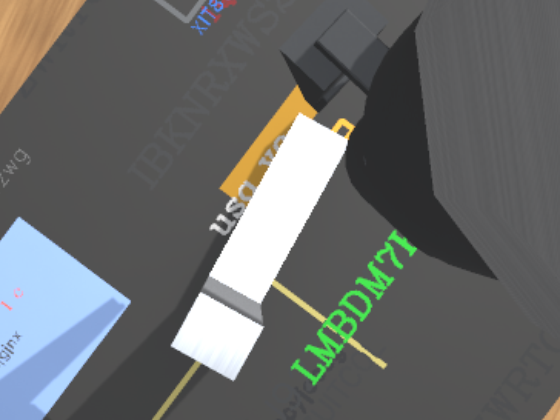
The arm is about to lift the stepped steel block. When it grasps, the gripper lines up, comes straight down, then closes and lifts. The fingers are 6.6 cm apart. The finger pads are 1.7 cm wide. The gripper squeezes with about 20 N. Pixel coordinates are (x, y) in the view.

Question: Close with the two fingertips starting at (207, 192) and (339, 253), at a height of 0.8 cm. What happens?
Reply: It's held firmly, and lifts cleanly.
